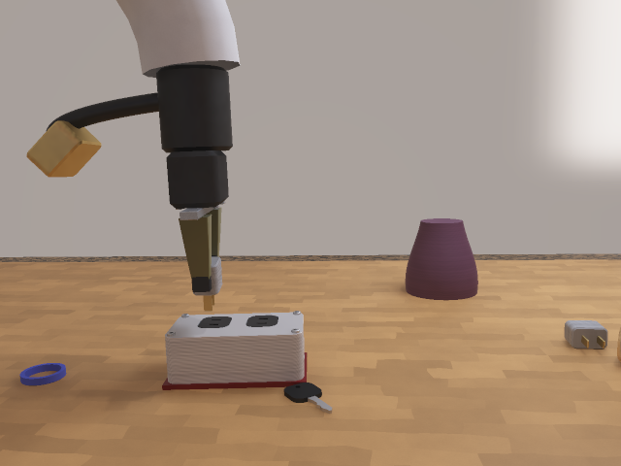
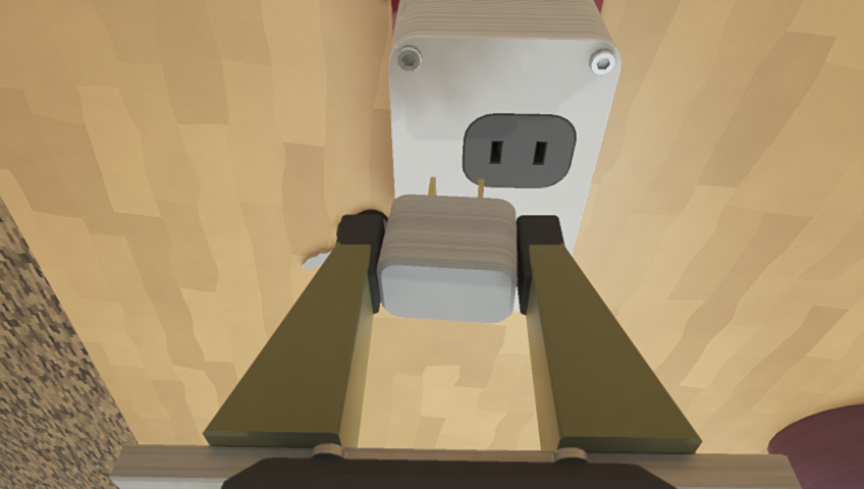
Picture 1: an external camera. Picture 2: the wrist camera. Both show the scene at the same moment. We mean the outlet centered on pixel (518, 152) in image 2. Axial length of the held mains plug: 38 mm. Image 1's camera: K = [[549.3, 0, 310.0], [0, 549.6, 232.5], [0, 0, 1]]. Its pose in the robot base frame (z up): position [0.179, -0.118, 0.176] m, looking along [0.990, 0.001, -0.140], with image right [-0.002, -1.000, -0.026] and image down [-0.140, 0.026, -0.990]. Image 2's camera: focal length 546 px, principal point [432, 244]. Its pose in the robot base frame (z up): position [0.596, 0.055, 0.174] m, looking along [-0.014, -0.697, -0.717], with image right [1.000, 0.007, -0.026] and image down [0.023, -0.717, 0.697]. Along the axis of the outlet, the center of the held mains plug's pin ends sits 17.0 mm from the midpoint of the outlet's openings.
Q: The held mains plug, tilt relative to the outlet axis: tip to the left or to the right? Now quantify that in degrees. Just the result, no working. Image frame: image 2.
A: 4° right

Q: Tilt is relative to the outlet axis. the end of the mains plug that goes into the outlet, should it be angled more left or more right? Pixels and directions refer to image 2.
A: left

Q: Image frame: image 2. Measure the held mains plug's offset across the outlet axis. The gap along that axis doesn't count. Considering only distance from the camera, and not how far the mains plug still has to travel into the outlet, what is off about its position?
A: It is too close to the camera

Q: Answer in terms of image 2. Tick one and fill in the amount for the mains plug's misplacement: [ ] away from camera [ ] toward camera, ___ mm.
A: Toward camera, 3.1 mm

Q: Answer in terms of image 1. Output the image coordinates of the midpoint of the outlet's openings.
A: [215, 322]

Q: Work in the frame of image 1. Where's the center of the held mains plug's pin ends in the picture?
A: [209, 308]

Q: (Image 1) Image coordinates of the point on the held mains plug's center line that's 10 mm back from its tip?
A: [208, 296]

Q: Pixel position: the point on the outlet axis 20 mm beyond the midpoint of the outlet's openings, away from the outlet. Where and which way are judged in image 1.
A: [213, 298]

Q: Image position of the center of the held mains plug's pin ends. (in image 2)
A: [457, 186]

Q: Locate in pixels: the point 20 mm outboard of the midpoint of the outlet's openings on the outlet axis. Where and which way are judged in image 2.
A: [524, 196]

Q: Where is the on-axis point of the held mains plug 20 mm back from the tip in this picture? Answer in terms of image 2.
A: [451, 237]

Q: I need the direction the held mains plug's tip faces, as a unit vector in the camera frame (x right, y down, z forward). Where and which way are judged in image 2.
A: [0.10, -0.69, 0.71]

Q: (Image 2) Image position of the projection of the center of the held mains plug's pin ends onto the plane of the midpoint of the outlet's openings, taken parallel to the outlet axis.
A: [456, 150]

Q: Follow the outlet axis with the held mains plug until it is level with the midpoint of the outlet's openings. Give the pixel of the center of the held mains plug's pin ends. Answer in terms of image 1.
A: [210, 328]
